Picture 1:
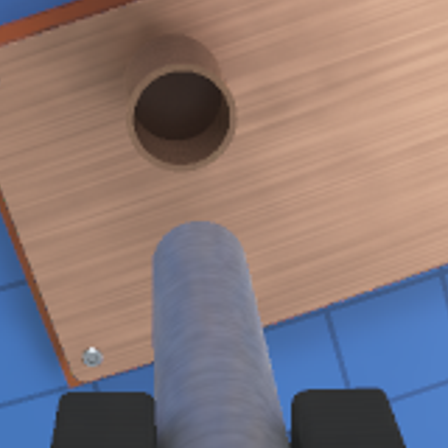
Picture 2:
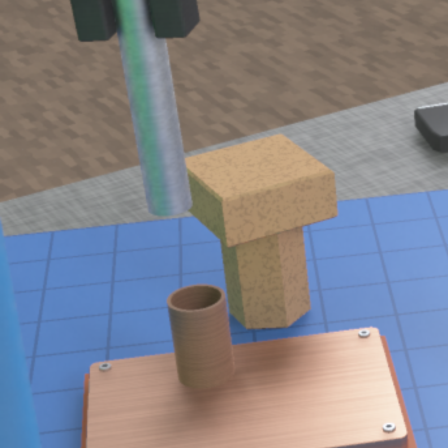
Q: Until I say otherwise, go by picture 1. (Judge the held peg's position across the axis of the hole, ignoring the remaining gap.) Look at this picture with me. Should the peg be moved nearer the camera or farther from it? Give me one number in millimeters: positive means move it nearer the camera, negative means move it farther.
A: +12.5 mm

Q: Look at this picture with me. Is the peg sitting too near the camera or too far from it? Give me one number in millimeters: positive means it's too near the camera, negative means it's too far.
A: -12.5 mm

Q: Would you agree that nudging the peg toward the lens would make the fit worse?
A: No
